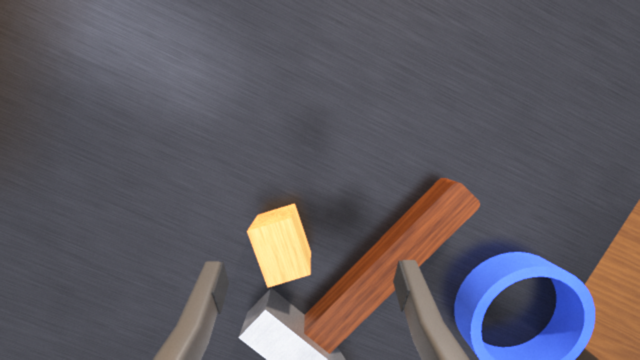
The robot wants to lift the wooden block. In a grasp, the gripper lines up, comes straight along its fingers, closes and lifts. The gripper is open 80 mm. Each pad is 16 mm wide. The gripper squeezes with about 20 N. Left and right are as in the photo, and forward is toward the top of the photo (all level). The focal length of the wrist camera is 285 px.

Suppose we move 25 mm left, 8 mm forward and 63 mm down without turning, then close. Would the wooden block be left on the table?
No

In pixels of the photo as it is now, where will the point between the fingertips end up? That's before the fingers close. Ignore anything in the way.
[275, 216]
